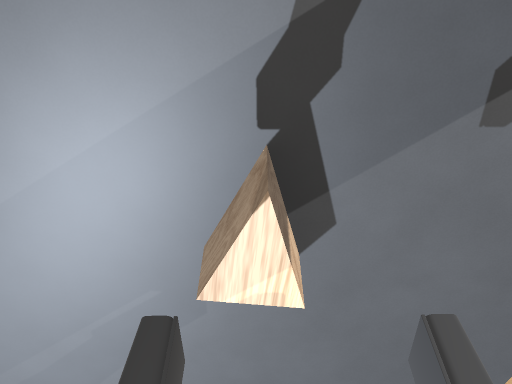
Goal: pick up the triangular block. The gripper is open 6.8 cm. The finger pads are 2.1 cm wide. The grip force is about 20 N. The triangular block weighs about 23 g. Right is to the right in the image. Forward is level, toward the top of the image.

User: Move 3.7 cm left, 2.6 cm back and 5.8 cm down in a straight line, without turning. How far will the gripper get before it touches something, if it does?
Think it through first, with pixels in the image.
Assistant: Path of the gripper's tip: [297, 338] to [198, 265]
Height above the table: 7.0 cm to 1.3 cm
After 5.5 cm, a finger hits the triangular block at [302, 304].
Answer: About 5.5 cm
